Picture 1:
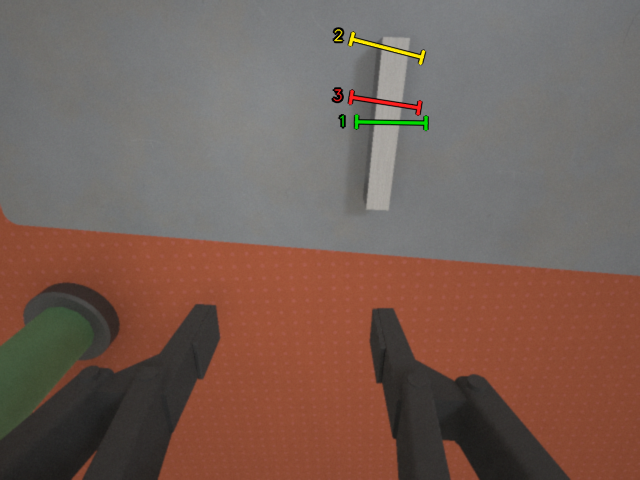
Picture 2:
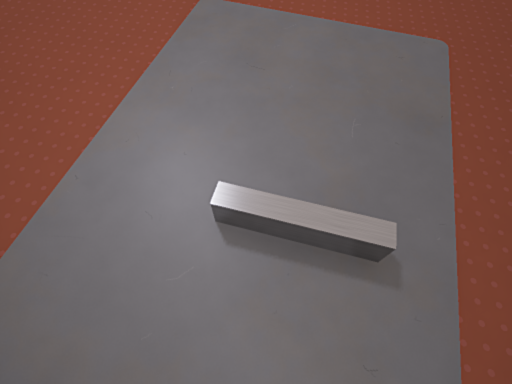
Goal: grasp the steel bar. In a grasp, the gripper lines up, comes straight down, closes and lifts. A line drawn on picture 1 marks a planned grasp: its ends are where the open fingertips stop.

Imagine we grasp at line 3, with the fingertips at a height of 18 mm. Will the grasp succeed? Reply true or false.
true
